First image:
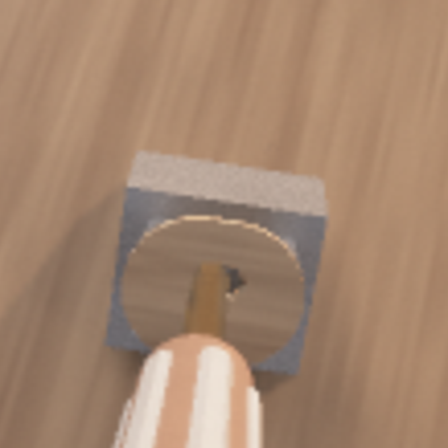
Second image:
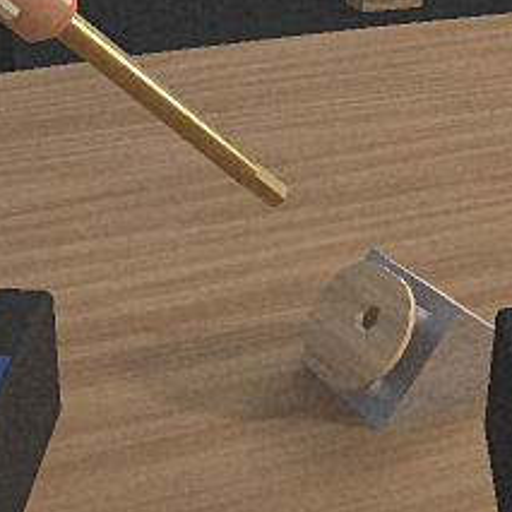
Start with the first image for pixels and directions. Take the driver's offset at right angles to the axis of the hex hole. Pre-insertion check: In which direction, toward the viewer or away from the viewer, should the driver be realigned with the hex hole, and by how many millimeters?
Away from the viewer, 12.7 mm
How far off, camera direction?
12.7 mm too close to the camera.
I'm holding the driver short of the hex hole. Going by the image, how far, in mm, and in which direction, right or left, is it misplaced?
2.7 mm, left
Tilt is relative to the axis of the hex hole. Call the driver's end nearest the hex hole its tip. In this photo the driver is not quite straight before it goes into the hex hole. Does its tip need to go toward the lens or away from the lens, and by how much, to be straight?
Toward the lens, 6.2°
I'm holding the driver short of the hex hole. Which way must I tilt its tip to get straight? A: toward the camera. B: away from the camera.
A
